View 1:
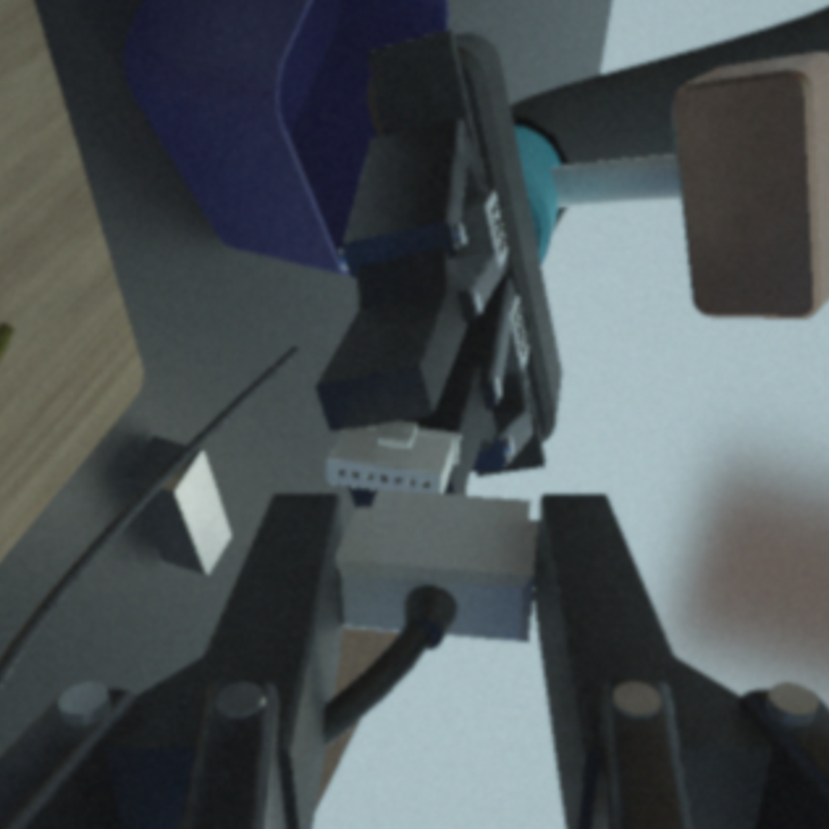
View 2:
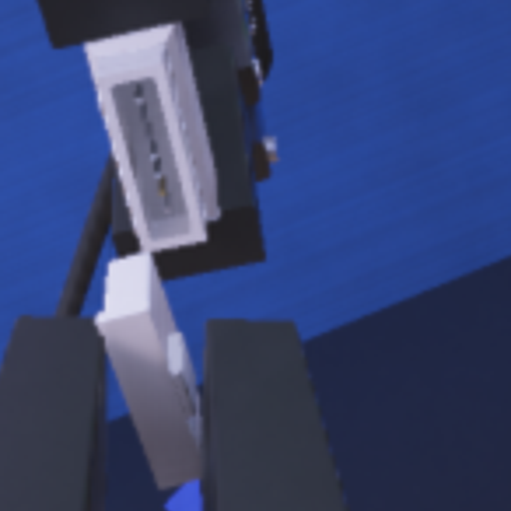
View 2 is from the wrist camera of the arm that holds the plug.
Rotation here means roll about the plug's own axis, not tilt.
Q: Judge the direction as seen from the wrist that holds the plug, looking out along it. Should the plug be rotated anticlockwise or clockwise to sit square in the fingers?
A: Clockwise
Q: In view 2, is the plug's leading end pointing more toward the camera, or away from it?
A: Away
